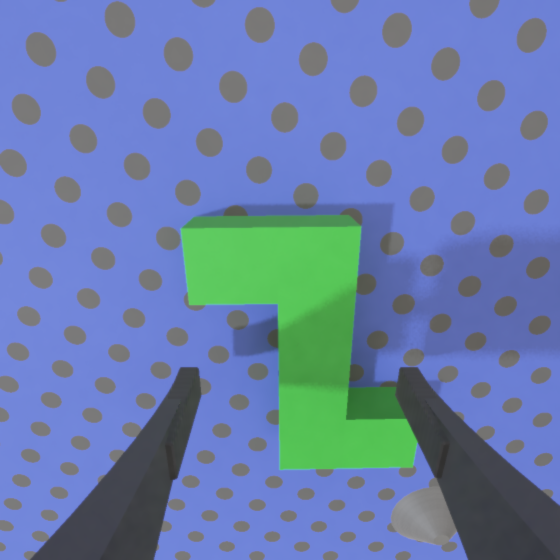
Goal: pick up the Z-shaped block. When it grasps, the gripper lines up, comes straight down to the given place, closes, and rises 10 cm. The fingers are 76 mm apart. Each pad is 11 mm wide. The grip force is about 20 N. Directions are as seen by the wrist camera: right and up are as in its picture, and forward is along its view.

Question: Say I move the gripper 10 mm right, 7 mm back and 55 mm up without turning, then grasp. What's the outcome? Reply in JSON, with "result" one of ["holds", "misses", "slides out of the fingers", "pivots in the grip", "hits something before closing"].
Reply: {"result": "hits something before closing"}

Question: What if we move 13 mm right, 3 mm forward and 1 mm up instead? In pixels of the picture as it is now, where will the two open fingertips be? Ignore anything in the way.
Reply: (235, 376) and (426, 376)
